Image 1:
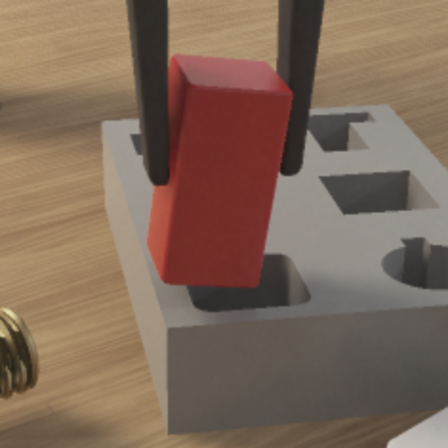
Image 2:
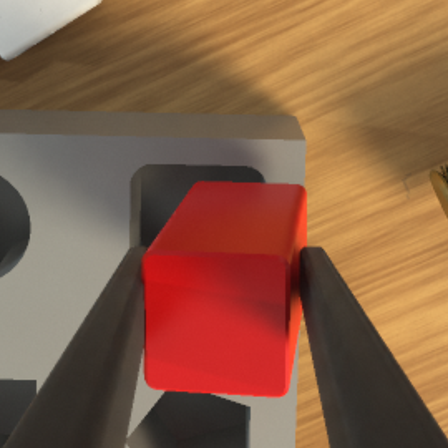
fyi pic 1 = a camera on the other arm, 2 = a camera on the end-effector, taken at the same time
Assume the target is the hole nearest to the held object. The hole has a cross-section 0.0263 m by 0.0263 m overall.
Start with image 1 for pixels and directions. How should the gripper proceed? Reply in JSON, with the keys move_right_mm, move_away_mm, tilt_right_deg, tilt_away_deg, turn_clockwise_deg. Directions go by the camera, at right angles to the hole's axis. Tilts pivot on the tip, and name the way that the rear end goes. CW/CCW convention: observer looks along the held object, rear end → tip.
{"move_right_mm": 9.6, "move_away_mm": 2.3, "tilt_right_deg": -8, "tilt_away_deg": -2, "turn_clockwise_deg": 2}
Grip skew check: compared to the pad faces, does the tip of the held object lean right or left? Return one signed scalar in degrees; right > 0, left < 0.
-8
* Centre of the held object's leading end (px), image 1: (201,265)
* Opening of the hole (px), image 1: (244,281)
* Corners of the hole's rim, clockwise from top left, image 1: (176,260), (287,251), (315,303), (196,313)
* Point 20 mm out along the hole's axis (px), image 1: (246,197)
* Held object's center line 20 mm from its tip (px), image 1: (214,179)
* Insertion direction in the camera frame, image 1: [0.00, 0.84, 0.55]
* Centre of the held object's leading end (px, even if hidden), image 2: (249,237)
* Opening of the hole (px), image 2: (197,231)
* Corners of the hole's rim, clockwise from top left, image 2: (130,163), (267,166), (263,297), (129,294)
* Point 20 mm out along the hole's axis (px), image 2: (194,265)
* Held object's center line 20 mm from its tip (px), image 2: (235,273)
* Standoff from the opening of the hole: 5 mm
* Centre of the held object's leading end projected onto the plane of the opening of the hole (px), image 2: (248,230)
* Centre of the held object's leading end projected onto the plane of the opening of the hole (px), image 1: (201,285)
